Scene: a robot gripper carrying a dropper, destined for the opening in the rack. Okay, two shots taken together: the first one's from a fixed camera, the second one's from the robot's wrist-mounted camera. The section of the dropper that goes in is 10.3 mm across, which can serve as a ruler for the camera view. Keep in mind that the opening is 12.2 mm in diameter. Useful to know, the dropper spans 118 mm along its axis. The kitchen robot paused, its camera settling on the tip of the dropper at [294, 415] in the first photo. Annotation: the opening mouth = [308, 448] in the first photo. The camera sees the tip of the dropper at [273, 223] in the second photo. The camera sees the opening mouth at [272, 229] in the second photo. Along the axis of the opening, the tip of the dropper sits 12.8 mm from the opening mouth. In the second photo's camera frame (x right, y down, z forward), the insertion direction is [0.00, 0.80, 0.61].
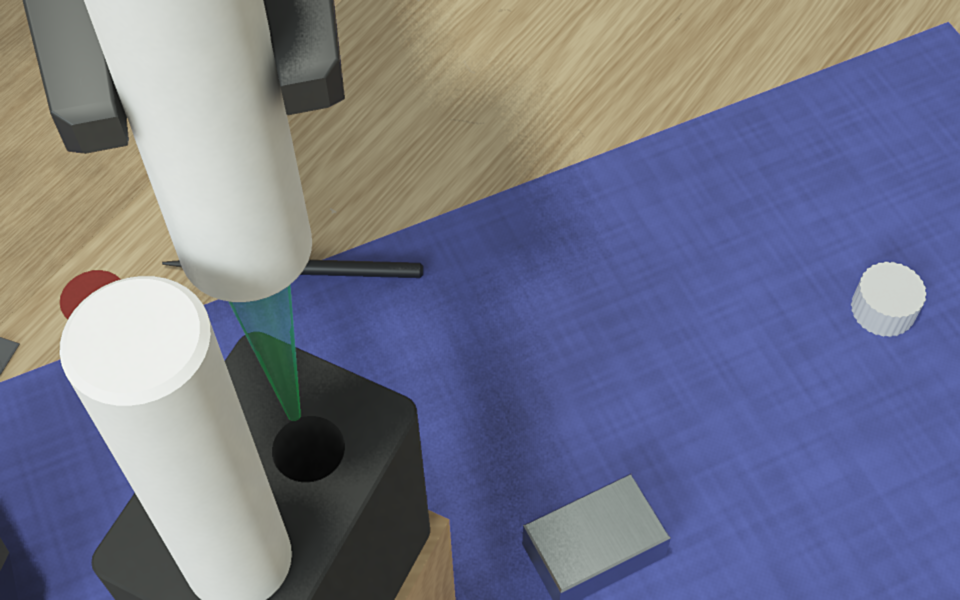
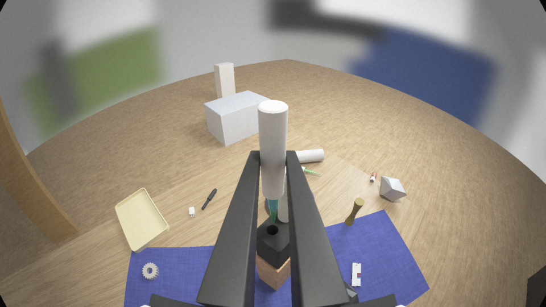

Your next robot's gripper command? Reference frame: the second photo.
Move the dropper 0.7 mm left. Then push it straight in.
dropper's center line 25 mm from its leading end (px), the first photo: [271, 334]
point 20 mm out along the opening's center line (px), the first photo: [292, 393]
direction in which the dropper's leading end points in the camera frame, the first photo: [0.01, 0.53, 0.85]
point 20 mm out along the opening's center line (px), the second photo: [272, 219]
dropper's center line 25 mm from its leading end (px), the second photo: [273, 208]
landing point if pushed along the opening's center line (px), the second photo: [273, 229]
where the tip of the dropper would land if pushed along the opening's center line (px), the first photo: [304, 449]
